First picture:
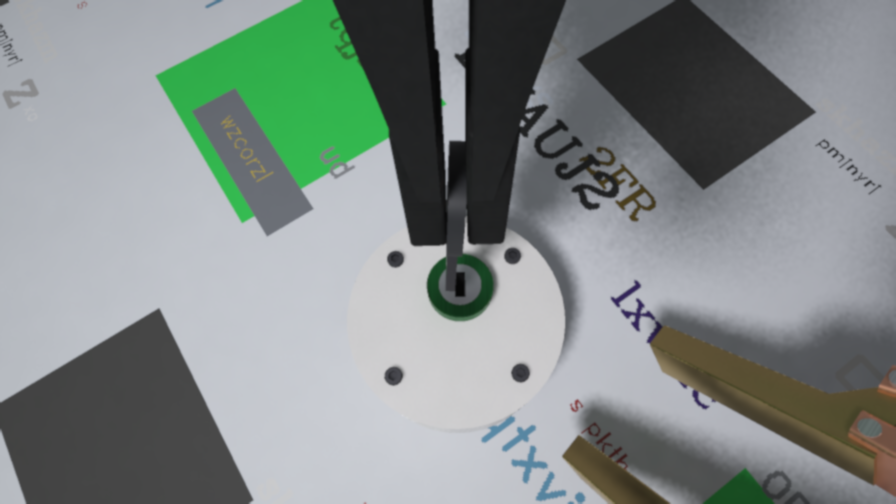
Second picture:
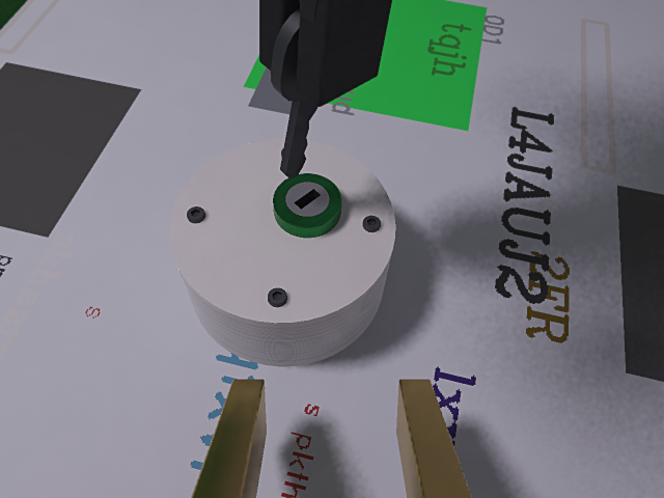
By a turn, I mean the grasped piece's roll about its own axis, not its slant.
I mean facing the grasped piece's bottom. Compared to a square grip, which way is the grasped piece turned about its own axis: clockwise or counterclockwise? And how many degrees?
Counterclockwise, 2°
